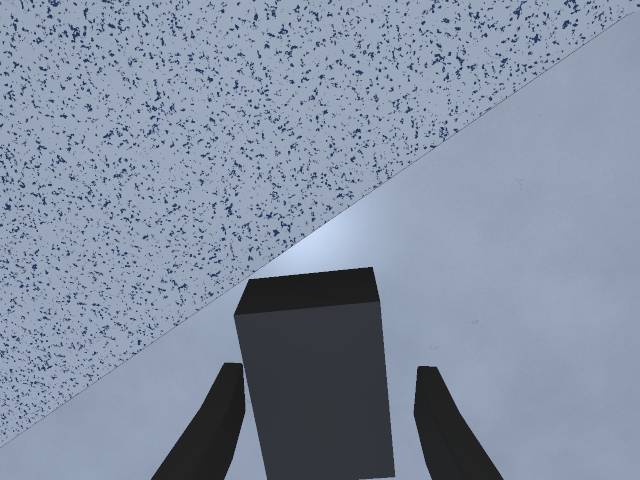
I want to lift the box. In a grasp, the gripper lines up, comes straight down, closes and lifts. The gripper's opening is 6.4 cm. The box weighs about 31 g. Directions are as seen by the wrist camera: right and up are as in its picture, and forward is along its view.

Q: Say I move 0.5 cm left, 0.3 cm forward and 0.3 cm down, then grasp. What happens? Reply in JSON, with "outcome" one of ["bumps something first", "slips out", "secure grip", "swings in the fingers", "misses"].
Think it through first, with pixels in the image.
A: Open fingertips: (234, 393) and (401, 397)
Their height above the table: 2.8 cm
Way in: clear.
The fingers overlap it by 0.3 cm from their tips.
Width at the pads: 5.3 cm
Once gripped, the pads press on it about 5° from head-on.
Weight: about 31 g
Center of mass: (320, 376), 0.0 cm horizontally from the middle of where it's gripped
The pads can hold that.
Answer: {"outcome": "secure grip"}

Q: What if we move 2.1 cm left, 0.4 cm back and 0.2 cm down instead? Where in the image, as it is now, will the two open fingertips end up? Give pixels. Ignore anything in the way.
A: (187, 397) and (361, 400)

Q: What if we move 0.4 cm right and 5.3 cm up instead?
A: (254, 248) and (425, 250)

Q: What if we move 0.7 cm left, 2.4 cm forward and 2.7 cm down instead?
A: (236, 431) and (385, 434)
